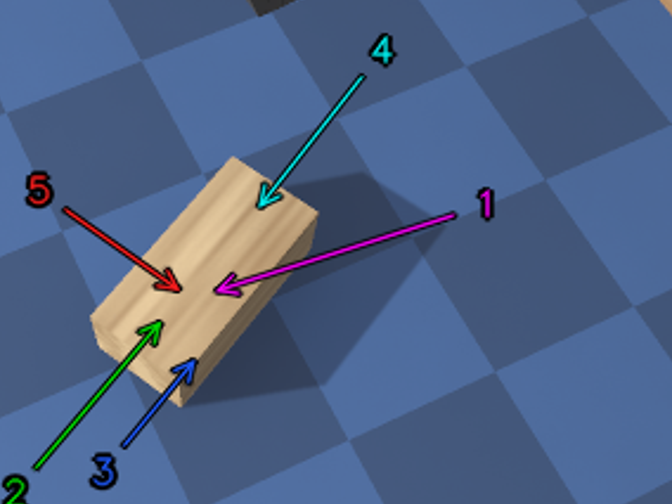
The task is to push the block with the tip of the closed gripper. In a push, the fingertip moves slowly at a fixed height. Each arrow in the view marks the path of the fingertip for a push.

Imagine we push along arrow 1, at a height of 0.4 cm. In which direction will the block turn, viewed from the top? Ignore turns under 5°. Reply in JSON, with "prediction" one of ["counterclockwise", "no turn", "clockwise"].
{"prediction": "counterclockwise"}
